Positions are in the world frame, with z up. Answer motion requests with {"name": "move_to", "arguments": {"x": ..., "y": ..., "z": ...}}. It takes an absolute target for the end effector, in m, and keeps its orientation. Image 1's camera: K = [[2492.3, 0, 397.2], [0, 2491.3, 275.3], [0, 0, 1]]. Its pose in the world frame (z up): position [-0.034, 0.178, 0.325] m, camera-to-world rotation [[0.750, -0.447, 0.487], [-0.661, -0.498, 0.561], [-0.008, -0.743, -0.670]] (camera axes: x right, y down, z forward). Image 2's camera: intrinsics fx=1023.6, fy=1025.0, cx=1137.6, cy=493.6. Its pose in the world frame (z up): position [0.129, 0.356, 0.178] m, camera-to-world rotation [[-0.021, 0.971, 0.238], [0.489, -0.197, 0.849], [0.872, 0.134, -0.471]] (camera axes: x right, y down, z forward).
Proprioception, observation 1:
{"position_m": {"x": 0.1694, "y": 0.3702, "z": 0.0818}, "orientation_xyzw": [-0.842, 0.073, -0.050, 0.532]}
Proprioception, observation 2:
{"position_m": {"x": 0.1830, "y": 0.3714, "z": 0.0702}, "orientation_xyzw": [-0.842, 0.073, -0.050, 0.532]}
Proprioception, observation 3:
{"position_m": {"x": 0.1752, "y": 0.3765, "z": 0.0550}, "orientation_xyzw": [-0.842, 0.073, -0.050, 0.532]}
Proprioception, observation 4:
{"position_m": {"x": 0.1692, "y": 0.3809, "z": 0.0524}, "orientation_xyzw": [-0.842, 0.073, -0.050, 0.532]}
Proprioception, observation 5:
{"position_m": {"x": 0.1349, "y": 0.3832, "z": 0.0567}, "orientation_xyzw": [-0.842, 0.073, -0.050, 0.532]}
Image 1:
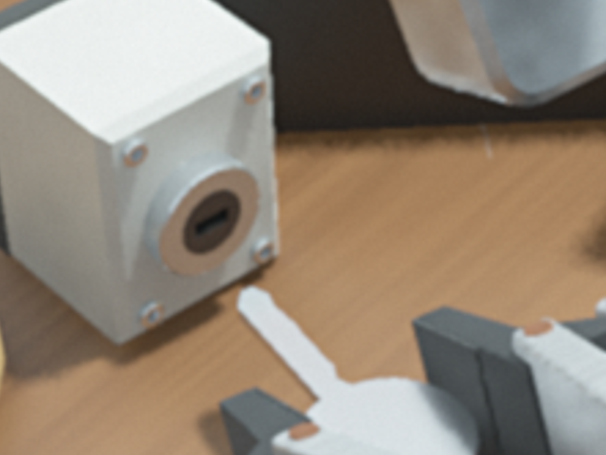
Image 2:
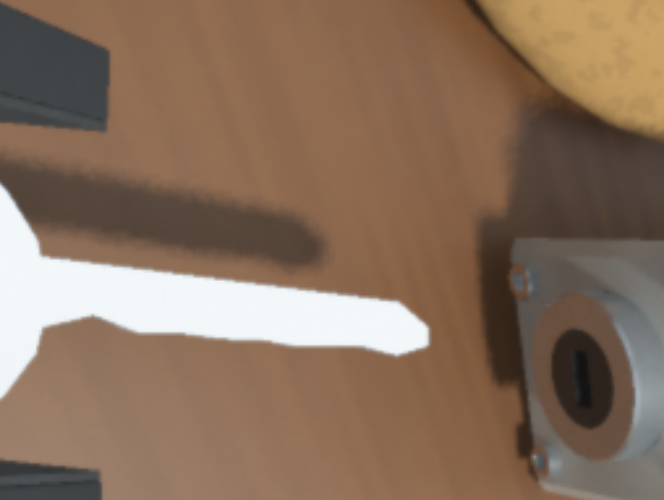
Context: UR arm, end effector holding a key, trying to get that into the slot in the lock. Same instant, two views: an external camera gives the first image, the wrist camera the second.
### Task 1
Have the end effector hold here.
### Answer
{"name": "move_to", "arguments": {"x": 0.1349, "y": 0.3832, "z": 0.0567}}

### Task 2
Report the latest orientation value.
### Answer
[-0.842, 0.073, -0.050, 0.532]

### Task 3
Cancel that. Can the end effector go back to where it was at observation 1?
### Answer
{"name": "move_to", "arguments": {"x": 0.1694, "y": 0.3702, "z": 0.0818}}
